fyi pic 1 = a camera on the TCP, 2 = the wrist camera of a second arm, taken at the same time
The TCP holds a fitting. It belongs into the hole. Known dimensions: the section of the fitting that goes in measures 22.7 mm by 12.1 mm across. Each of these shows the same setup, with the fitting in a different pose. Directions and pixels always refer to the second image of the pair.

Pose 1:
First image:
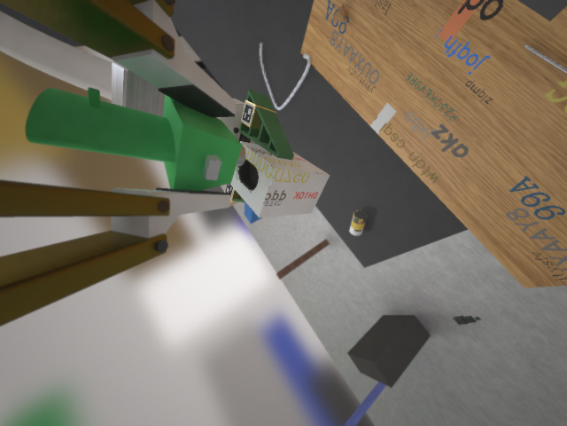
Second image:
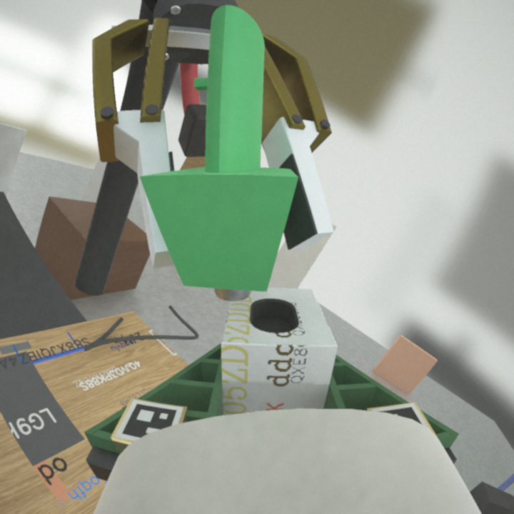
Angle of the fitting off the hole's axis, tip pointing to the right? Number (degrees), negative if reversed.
1
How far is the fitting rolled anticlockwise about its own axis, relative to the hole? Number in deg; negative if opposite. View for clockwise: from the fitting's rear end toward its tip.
-4
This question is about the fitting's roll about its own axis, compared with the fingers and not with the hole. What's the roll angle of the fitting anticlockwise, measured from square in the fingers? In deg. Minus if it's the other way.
-31
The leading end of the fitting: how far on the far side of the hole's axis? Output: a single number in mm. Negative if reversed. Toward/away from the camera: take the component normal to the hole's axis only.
-1
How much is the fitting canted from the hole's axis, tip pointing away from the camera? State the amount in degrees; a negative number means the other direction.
5
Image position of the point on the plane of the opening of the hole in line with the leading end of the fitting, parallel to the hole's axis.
[234, 312]

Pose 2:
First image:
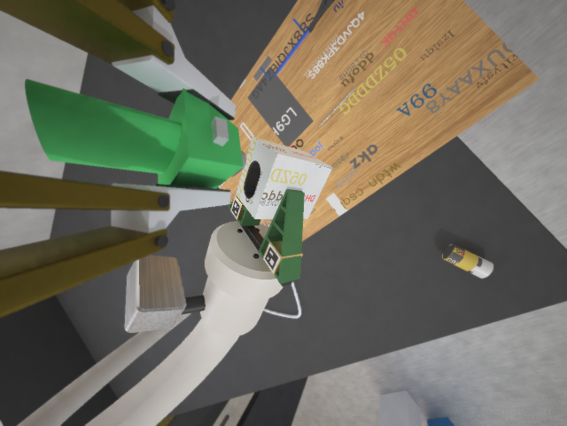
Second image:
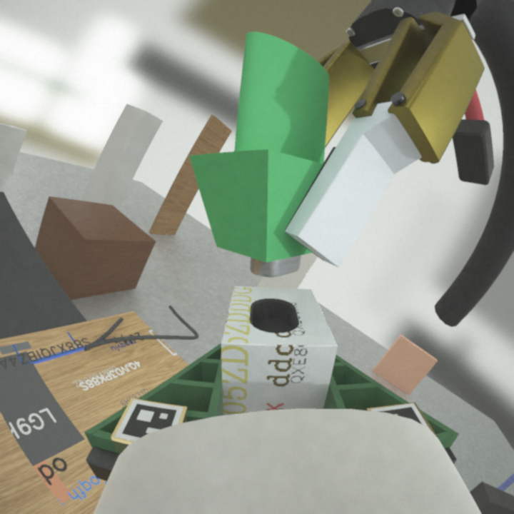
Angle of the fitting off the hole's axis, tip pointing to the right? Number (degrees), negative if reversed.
-2
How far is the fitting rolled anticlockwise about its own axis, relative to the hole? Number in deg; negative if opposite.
-43
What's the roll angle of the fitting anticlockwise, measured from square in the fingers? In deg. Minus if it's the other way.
21
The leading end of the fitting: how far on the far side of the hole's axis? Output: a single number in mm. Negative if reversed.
9
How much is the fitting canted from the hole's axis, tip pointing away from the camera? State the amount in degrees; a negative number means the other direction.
-1
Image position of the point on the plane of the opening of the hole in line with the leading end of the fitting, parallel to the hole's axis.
[273, 302]
